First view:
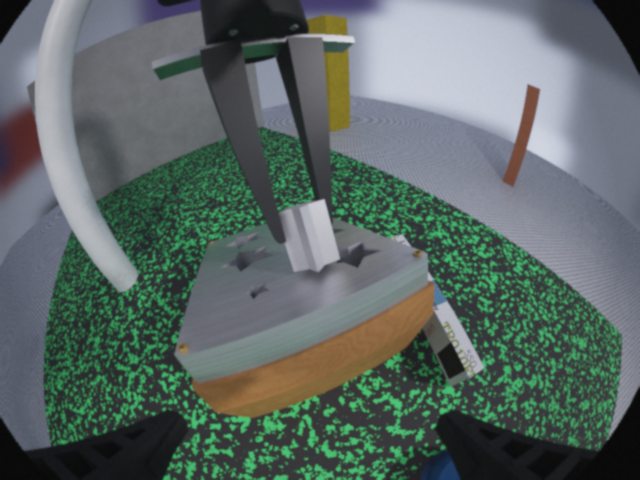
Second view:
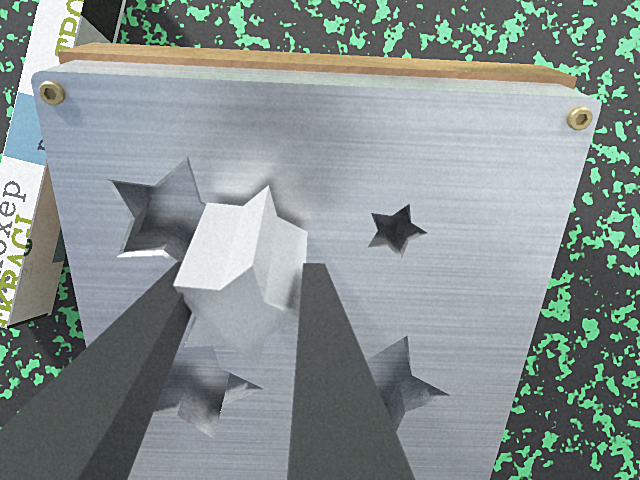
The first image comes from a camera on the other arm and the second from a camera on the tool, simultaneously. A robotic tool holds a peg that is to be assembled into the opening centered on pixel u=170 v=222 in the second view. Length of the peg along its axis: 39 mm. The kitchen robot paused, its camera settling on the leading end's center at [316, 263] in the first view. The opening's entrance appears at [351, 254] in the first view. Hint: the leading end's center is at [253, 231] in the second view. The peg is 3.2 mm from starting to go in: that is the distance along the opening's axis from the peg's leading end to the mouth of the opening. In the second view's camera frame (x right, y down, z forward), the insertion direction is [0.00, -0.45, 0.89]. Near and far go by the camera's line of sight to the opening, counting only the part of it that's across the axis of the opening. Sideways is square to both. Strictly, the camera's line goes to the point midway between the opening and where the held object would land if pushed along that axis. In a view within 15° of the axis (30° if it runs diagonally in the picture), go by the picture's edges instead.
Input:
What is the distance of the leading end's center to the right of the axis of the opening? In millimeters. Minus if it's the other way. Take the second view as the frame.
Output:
24
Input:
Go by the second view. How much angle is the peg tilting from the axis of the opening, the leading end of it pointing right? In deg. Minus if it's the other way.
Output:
-2.2
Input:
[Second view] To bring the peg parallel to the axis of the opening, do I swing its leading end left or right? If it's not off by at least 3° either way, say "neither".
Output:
neither
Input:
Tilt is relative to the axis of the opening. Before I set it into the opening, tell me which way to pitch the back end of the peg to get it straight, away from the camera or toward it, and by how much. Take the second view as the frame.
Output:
Toward the camera by 4.7°
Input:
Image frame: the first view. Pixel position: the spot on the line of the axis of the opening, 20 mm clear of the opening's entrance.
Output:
[345, 227]
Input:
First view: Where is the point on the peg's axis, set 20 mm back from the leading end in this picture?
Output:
[308, 234]
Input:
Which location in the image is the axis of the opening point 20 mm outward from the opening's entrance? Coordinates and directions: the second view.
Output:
[150, 253]
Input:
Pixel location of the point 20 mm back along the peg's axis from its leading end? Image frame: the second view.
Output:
[245, 270]
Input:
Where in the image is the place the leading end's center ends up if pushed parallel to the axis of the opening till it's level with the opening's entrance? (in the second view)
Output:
[255, 226]
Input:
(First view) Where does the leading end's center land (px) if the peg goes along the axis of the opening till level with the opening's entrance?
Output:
[317, 267]
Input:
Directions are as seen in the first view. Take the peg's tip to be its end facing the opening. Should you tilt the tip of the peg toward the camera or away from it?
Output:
away
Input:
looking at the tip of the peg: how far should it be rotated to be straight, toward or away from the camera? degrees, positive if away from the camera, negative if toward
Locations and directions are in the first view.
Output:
+4.9°
